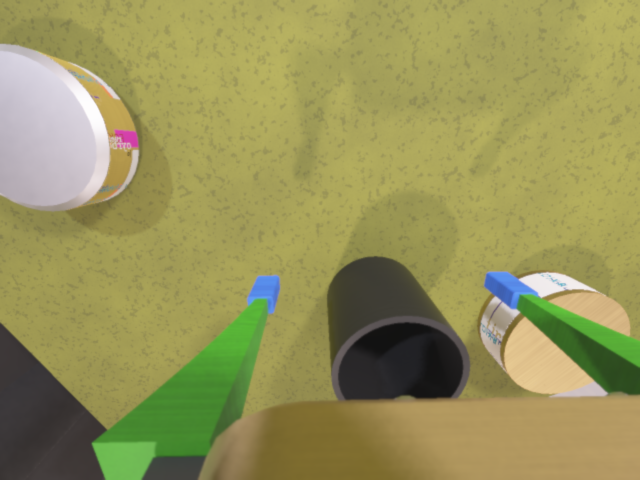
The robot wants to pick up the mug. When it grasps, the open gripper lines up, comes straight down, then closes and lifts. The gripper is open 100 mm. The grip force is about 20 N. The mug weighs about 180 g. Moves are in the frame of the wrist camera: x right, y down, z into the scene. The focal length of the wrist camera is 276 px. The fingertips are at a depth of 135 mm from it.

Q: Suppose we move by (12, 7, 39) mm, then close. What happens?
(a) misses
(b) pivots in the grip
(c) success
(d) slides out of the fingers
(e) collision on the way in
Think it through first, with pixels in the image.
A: Open fingertips: (307, 284) and (466, 282)
Their height above the table: 37 mm
Way in: clear.
The fingers overlap it by 41 mm from their tips.
They meet a corner or a slope.
That's too steep for friction to hold.
Answer: d
